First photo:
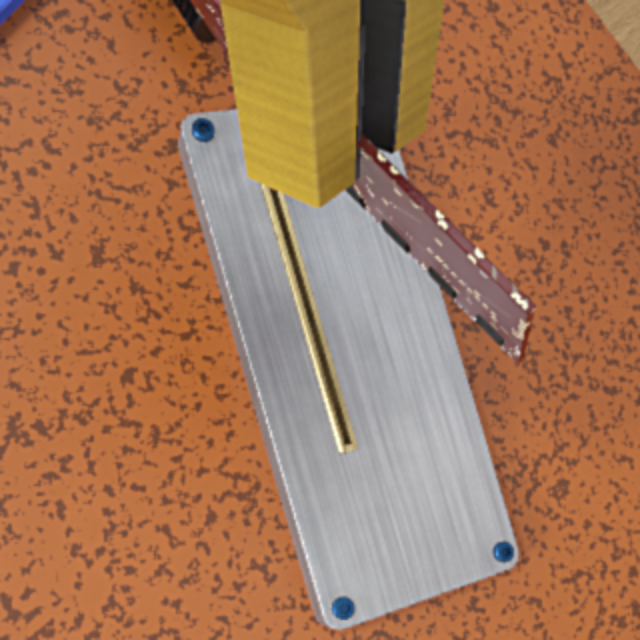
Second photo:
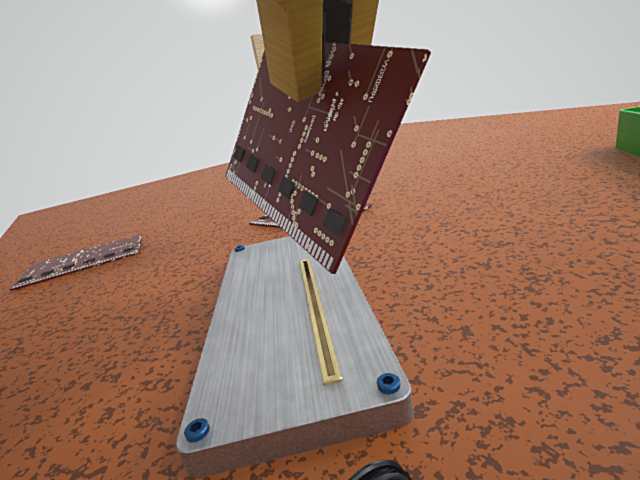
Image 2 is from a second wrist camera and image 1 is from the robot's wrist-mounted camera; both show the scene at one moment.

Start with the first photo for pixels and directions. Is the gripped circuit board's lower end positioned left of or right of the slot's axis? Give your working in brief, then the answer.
Leading end at [389, 230], slot at [304, 296]
Gap along the axis ≈ 38.3 mm
Pushed straight in, it lands at [337, 291]
Its miss has a component of 33.4 px right
Scale that way ≈ 3.51 px/mm
Offset = 33.4 / 3.51 = 9.5 mm
Final answer: Right

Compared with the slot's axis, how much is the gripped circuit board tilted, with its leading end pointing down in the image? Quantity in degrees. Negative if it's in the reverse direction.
-8

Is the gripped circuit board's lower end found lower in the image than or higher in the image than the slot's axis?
Higher

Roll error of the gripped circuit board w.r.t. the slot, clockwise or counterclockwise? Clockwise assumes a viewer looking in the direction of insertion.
Counterclockwise
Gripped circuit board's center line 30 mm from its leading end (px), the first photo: [365, 181]
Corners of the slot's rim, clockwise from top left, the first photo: [259, 154], [266, 153], [350, 438], [343, 440]
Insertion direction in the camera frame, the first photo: [-0.31, 0.11, 0.94]
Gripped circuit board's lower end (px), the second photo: [267, 214]
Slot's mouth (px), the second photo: [314, 302]
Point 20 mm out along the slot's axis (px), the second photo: [304, 255]
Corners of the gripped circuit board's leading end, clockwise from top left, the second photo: [226, 178], [229, 179], [331, 271], [327, 270]
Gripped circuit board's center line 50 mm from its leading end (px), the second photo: [318, 69]
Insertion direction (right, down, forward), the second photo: [0.18, 0.92, 0.35]
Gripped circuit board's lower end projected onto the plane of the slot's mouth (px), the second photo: [289, 307]
